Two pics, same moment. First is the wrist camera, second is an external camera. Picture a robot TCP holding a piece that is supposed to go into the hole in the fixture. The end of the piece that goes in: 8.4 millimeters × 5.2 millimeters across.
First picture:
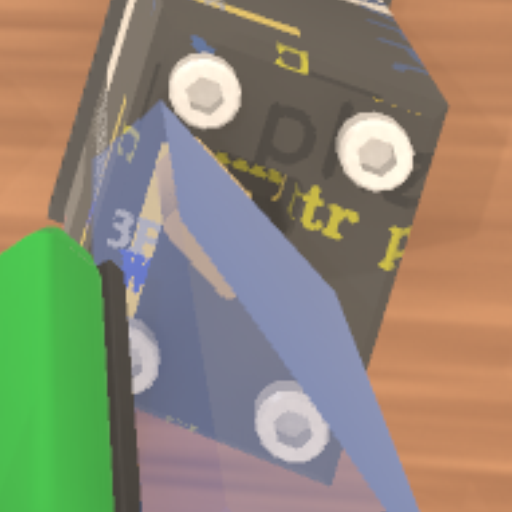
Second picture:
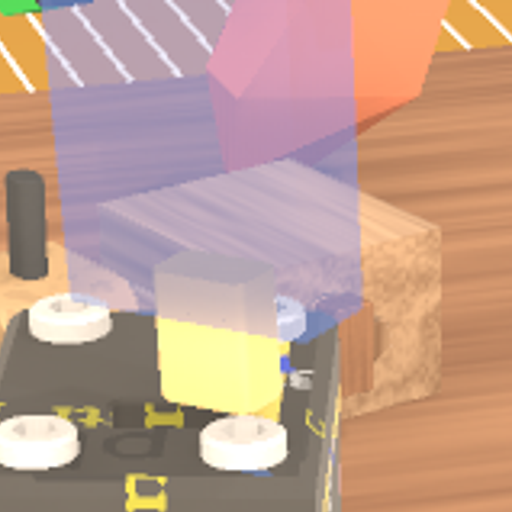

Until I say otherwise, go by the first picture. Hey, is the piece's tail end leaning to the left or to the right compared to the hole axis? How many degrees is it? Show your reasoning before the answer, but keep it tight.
Tip at (203, 183)
30 mm back along its center line: (250, 402)
If it were straight, that would be at (232, 394)
The difference has a component of 16.2 px to the right
At about 15.17 px/mm, that's 16.2 / 15.17 = 1.1 mm
Its tail end leans asin(1.1 / 30) = 2° that way, so its tip points to the left
Answer: Right, 2°

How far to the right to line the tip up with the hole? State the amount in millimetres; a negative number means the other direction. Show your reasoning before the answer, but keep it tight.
Tip at (203, 183), hole at (247, 194)
Gap along the axis ≈ 1.4 mm
Pushed straight in, it lands at (202, 176)
Its miss has a component of 41.5 px to the left
Scale that way ≈ 11.1 px/mm
Offset = 41.5 / 11.1 = 3.7 mm
Answer: +3.7

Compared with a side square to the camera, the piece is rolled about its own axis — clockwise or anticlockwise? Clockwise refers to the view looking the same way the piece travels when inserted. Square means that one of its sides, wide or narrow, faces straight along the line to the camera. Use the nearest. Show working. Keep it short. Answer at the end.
Across its tip, its midline runs from (183, 200) to (223, 165)
Square to the camera, that would run from (176, 187) to (230, 179)
So it's rolled about 31° anticlockwise
Answer: Anticlockwise

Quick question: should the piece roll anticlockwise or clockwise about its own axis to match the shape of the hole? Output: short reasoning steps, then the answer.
Across its tip, its midline runs from (183, 200) to (223, 165)
Matched to the hole, that would run from (195, 208) to (211, 157)
So it's rolled about 30° clockwise
Answer: Anticlockwise

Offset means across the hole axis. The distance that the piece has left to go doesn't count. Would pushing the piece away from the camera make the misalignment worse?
No

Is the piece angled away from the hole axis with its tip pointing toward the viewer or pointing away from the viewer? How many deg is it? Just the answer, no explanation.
Toward, 1°

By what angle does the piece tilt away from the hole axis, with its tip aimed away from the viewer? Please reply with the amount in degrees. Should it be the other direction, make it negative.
-1

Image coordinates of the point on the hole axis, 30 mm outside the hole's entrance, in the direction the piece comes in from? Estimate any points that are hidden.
(292, 407)

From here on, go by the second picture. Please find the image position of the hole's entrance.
(166, 413)

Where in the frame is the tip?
(222, 397)

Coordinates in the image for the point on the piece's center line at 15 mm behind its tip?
(208, 207)

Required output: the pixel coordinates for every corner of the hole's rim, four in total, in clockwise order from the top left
(112, 399), (226, 400), (221, 427), (105, 426)

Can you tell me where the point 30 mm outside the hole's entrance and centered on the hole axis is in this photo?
(154, 27)

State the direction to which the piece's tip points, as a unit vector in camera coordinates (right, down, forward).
[0.05, 0.90, 0.44]

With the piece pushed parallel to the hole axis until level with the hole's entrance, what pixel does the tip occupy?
(222, 414)
